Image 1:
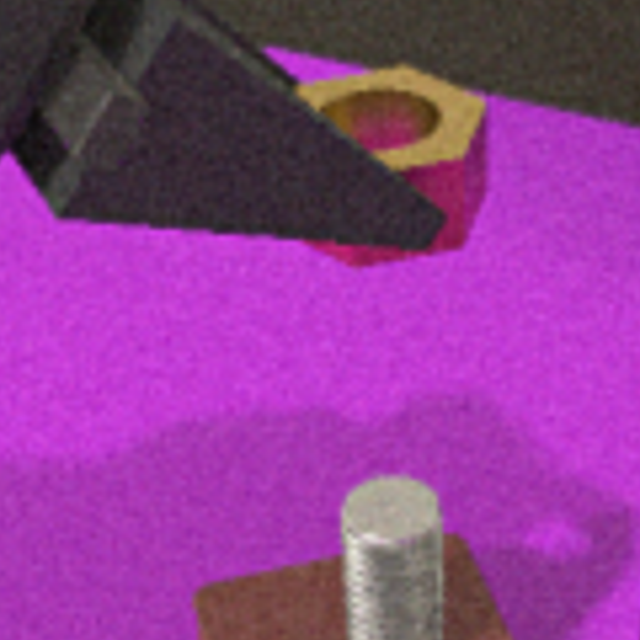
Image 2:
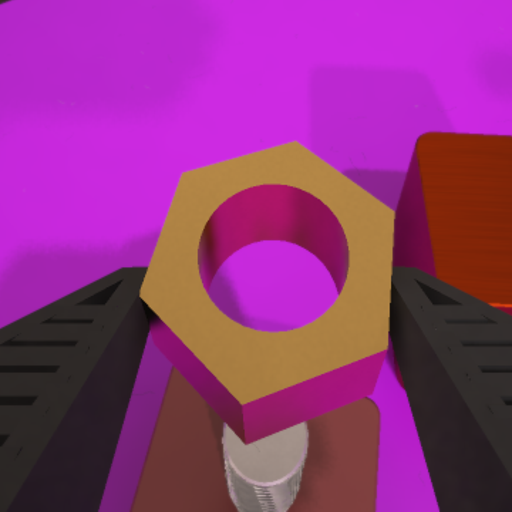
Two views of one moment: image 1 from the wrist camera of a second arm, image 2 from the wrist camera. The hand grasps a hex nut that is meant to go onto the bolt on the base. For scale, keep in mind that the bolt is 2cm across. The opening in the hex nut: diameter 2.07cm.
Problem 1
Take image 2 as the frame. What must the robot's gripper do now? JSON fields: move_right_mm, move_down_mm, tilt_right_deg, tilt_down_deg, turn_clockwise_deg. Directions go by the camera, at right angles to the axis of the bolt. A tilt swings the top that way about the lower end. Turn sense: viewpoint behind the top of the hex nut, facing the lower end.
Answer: {"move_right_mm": 0.0, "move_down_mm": 0.2, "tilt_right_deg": 1, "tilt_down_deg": 0, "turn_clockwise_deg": 0}
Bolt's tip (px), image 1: [391, 507]
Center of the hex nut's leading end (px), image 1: [382, 210]
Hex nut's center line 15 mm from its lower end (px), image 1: [378, 130]
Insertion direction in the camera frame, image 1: [0.01, 0.74, 0.67]
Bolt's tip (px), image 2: [265, 432]
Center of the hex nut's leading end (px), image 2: [272, 304]
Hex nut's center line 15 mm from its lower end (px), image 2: [273, 257]
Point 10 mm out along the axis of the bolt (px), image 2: [266, 418]
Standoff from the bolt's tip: 66.3 mm
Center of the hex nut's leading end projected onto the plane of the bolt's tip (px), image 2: [265, 430]
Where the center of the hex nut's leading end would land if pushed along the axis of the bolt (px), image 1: [392, 506]
